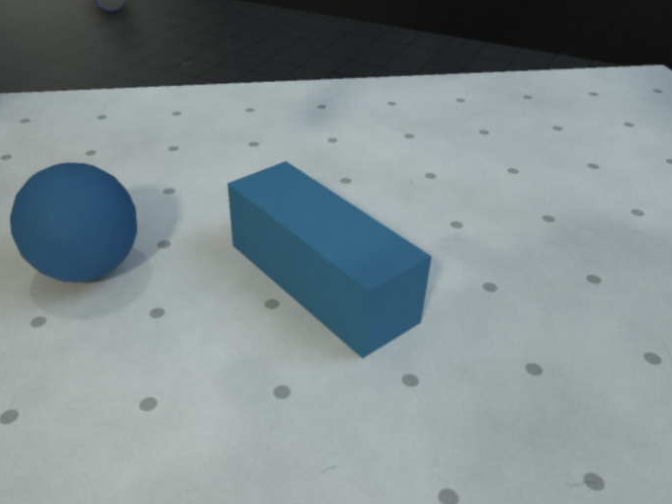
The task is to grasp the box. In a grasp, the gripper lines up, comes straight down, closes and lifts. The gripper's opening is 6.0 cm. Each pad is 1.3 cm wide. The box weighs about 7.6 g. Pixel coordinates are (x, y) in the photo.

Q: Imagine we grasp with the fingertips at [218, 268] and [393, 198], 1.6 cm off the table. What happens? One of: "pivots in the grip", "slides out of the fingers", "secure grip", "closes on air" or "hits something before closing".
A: secure grip
